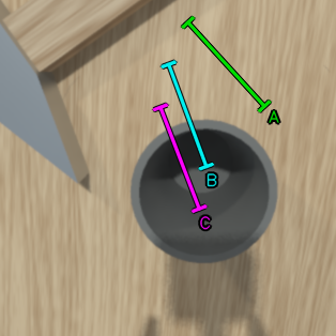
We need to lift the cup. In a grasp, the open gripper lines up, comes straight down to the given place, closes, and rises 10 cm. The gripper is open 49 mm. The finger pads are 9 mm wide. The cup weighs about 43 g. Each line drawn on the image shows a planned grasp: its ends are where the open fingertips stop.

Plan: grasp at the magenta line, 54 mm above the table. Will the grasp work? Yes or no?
Yes
